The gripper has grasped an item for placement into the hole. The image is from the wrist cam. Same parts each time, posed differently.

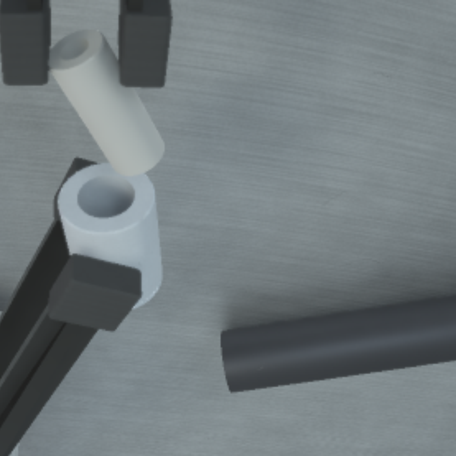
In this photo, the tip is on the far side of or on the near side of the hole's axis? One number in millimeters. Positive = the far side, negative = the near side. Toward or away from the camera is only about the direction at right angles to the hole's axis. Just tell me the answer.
-0.5
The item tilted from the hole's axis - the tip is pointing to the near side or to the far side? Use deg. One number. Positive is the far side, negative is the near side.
-2

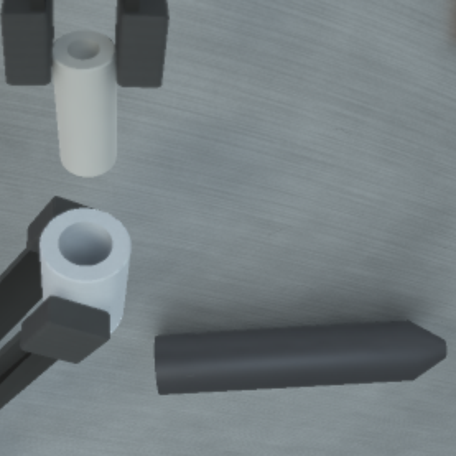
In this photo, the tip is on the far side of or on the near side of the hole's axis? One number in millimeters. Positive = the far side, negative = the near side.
4.7
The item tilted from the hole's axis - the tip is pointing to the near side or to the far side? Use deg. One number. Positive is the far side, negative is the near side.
0

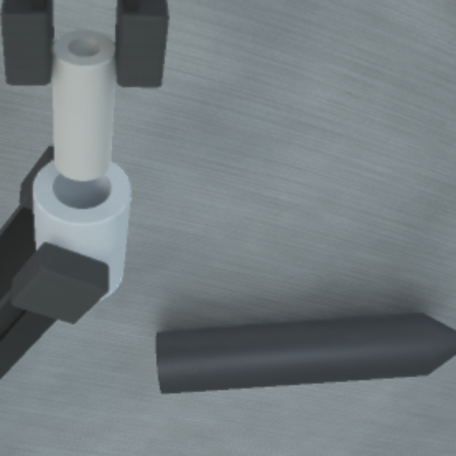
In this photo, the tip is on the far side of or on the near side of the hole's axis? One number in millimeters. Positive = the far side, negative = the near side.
0.0
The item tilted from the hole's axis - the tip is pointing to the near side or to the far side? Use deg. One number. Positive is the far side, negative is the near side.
0

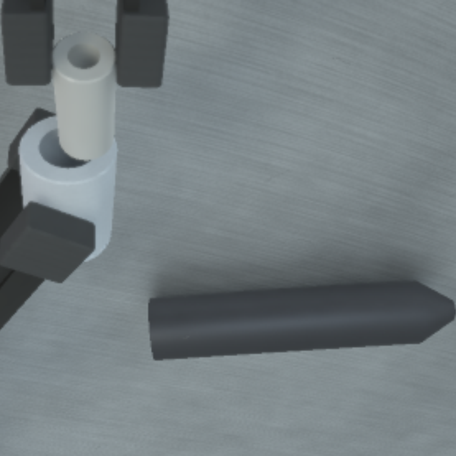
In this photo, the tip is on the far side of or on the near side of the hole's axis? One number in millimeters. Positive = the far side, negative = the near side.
-0.3
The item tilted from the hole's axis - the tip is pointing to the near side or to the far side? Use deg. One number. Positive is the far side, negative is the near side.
15

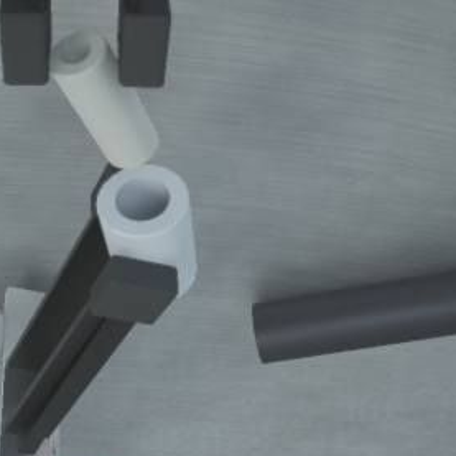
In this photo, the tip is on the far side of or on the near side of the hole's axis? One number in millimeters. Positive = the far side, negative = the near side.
-0.2
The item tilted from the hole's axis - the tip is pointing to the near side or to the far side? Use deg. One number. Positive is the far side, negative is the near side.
2

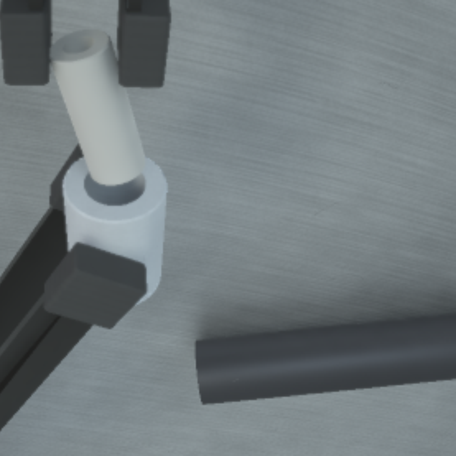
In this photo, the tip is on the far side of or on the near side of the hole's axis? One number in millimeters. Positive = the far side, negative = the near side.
2.2
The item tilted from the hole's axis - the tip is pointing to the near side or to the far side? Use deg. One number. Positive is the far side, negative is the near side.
-5

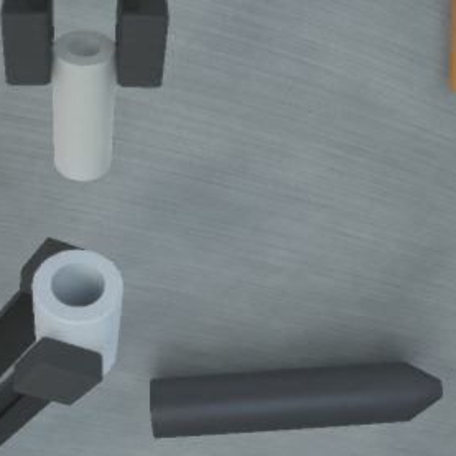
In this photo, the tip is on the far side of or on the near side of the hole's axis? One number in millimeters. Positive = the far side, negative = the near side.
9.0
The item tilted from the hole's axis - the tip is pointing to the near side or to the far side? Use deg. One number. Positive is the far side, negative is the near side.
0
